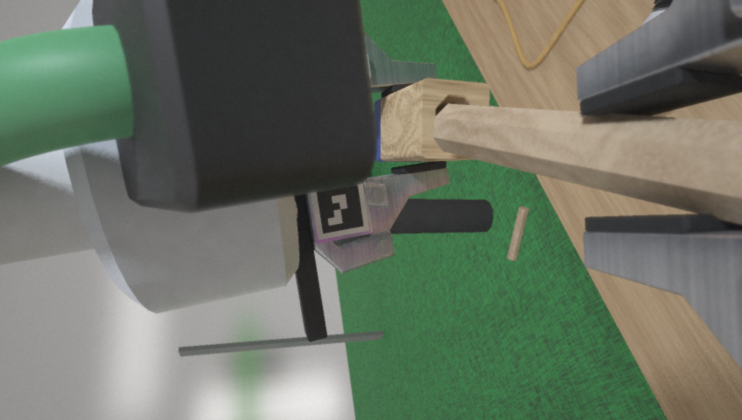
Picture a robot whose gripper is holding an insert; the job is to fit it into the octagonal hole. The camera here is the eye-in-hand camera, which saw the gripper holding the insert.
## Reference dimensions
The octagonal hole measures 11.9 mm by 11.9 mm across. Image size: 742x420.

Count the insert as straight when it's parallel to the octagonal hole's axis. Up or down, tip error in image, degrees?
Up 11°
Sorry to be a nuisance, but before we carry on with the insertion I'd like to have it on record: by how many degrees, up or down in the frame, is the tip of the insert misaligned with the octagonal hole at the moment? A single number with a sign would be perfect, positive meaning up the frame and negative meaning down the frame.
+11°
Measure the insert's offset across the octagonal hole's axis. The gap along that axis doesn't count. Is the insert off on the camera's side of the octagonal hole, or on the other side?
the camera's side
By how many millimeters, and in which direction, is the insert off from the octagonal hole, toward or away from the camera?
6.1 mm toward the camera
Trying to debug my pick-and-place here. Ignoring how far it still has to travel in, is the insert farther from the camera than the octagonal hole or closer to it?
Closer
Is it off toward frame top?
No
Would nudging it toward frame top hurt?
No
